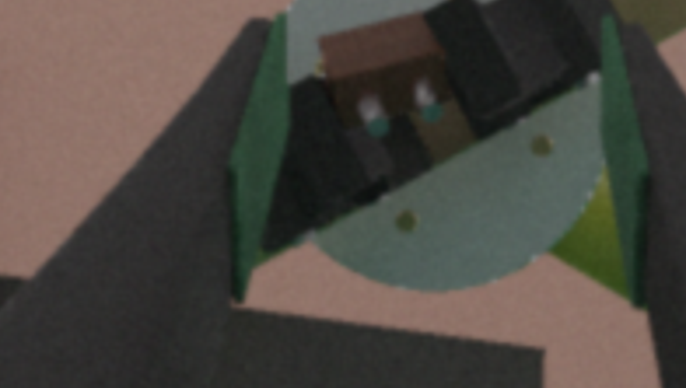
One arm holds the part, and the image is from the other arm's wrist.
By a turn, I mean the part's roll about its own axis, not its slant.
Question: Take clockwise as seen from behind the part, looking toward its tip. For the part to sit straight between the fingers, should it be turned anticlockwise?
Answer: no
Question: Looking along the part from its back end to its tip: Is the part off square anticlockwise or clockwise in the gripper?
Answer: anticlockwise
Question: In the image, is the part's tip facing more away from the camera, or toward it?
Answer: toward
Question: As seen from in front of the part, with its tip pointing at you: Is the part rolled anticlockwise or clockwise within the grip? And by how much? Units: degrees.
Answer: clockwise, 16°
